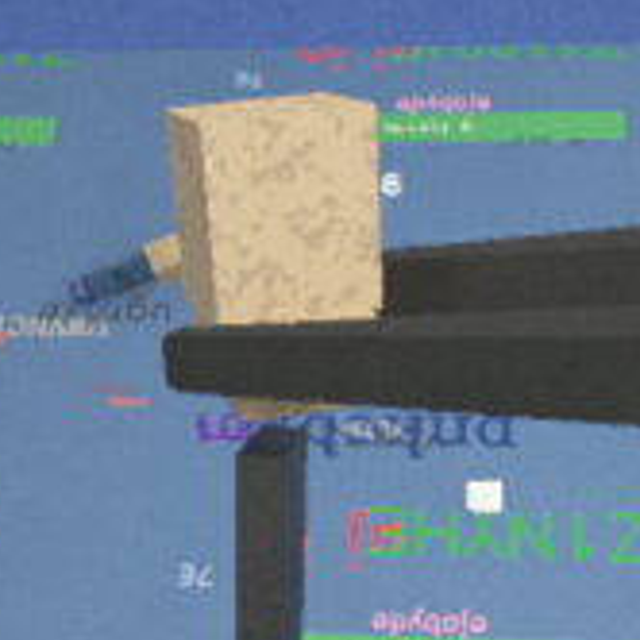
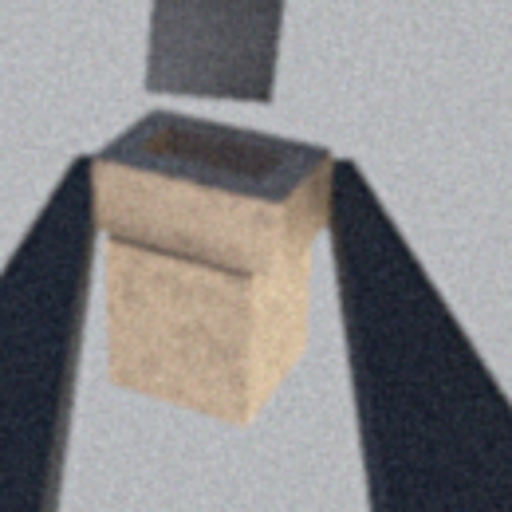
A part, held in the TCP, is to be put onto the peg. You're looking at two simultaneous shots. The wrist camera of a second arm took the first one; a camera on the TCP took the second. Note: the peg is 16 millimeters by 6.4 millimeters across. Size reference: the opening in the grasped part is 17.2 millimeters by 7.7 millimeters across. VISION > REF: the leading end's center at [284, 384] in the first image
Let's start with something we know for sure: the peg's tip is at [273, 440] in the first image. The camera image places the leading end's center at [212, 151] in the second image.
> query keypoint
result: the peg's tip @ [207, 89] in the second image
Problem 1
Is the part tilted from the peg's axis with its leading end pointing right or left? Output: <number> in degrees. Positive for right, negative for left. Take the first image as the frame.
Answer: +5

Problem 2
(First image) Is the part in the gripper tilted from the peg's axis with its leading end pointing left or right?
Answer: Right

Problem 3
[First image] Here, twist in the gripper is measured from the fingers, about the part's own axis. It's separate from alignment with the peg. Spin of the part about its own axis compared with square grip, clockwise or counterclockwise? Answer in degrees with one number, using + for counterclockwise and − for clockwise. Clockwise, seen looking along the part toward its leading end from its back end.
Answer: +27

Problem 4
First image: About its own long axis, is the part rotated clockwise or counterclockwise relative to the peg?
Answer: Counterclockwise

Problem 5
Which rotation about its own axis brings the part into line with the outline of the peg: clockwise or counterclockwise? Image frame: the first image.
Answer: Clockwise

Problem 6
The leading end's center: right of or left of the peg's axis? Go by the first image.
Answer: Right

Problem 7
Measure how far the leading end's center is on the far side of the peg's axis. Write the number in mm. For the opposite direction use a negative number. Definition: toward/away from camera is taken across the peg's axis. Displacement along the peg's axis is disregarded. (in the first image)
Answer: -2

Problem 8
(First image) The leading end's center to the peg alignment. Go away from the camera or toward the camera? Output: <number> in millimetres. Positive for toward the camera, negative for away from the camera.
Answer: -2
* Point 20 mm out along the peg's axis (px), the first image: [275, 283]
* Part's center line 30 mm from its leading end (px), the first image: [267, 134]
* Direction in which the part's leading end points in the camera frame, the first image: [0.08, 0.89, 0.45]
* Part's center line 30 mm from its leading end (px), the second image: [209, 347]
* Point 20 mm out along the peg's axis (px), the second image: [192, 232]
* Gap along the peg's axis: 8 mm
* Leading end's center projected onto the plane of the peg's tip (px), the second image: [219, 95]
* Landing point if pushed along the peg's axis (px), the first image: [283, 443]

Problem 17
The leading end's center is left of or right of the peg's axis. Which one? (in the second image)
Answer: Right

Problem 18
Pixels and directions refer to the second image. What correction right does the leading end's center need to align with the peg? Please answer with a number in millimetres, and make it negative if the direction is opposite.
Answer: -1
